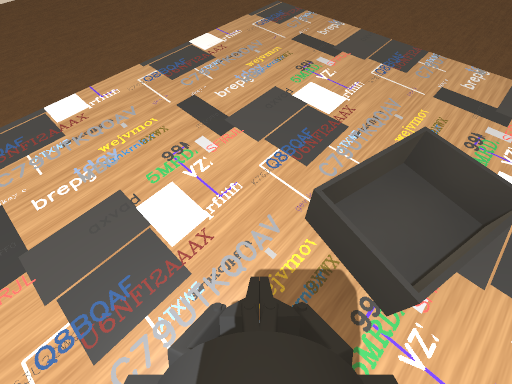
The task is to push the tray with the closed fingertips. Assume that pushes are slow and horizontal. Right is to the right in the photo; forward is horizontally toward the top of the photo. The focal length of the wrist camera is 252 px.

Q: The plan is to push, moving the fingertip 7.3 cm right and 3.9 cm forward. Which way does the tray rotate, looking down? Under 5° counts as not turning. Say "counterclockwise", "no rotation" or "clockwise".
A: no rotation
